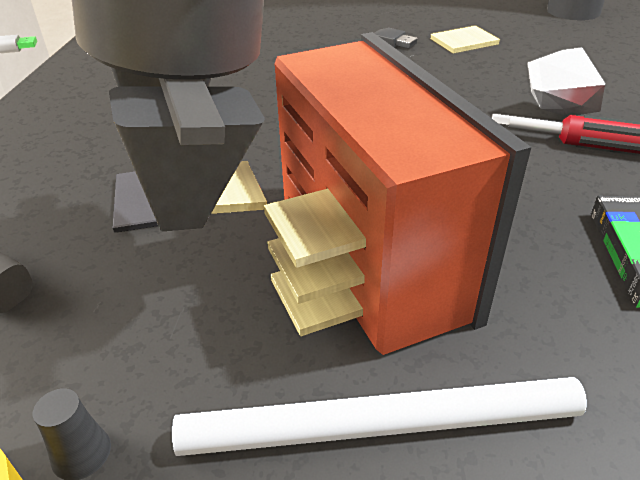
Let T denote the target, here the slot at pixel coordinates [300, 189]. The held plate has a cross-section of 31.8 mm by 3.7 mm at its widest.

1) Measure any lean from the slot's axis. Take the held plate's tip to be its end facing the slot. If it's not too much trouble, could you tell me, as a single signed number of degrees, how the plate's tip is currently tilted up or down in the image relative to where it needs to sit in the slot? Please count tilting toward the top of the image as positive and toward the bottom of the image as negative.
-10°

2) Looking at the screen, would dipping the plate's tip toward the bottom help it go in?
No

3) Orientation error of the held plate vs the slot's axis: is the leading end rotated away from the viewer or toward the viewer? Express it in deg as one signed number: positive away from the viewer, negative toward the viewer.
3

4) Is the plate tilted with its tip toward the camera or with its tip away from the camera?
It's tilted 3° with its tip away from the camera.

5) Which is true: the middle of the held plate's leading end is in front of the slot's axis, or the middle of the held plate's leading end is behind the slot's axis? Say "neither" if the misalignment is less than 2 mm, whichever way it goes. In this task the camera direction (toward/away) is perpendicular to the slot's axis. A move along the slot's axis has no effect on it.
in front

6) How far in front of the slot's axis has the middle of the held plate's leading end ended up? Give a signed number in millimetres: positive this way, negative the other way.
4.1

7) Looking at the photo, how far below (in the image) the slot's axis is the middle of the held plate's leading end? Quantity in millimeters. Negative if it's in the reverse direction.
-6.6

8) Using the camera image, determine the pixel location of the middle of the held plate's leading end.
(256, 184)

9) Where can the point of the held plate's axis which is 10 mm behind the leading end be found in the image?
(232, 185)

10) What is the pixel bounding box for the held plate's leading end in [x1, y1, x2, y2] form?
[247, 160, 267, 209]

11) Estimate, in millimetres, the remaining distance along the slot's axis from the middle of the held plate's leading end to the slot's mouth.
18.8 mm

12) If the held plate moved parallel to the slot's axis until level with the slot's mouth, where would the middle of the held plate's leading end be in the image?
(298, 173)

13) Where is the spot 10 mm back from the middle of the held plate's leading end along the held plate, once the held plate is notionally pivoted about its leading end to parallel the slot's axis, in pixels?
(233, 189)
